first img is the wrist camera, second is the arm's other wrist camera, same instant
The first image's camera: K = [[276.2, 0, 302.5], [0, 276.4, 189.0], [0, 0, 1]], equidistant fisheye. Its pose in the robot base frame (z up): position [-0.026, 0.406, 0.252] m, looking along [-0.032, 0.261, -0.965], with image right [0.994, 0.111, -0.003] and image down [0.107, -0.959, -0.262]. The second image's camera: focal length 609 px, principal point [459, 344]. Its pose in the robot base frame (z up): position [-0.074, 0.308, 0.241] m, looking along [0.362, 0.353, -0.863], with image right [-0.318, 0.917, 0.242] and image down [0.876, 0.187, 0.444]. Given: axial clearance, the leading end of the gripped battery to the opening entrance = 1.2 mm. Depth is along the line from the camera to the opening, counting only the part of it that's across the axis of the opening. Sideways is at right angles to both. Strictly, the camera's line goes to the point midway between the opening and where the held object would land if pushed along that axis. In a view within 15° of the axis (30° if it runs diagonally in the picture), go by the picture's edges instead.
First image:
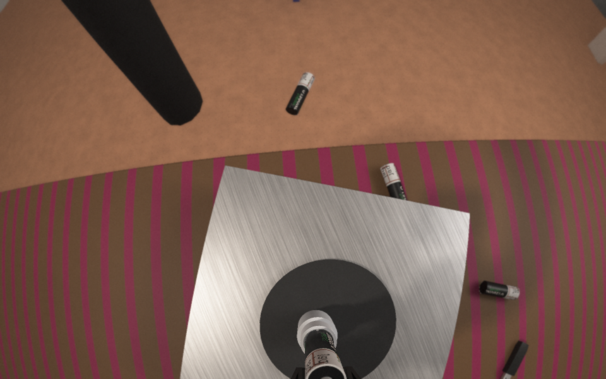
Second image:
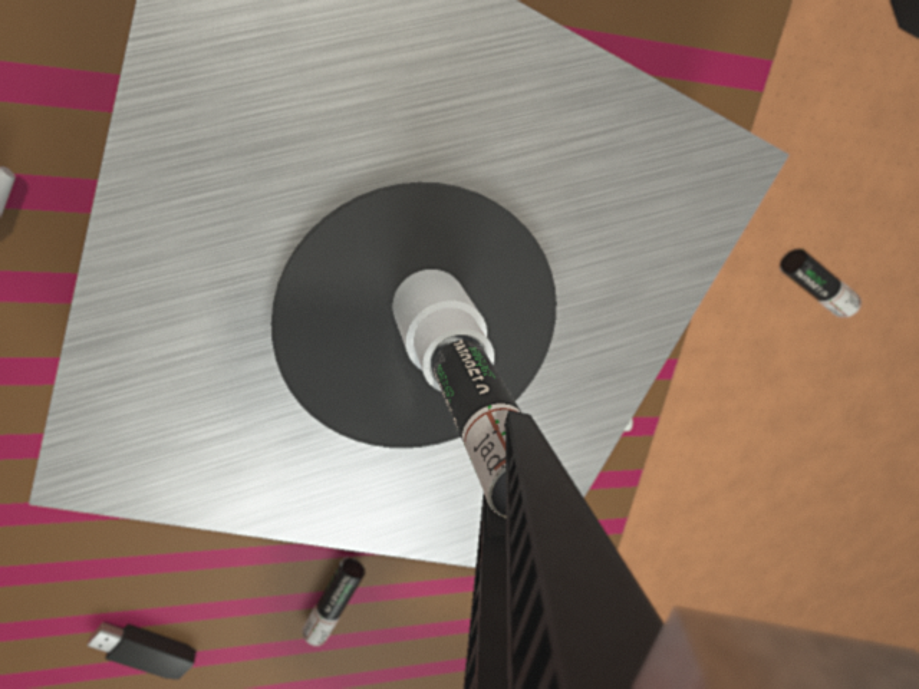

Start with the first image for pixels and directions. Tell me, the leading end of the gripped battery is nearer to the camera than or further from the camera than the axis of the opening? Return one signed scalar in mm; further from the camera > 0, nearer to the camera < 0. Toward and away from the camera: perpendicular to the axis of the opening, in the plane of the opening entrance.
0
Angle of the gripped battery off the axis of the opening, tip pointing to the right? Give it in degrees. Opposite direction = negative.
0.0
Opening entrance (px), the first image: [318, 342]
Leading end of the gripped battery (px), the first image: [318, 343]
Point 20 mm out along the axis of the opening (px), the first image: [320, 354]
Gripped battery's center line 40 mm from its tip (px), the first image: [324, 371]
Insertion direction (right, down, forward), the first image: [0.00, 0.26, 0.96]
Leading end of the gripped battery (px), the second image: [460, 364]
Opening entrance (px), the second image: [458, 361]
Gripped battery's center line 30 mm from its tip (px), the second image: [493, 430]
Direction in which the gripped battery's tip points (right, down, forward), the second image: [-0.24, -0.44, 0.86]
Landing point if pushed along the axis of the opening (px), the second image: [459, 361]
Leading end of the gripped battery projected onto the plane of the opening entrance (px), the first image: [318, 342]
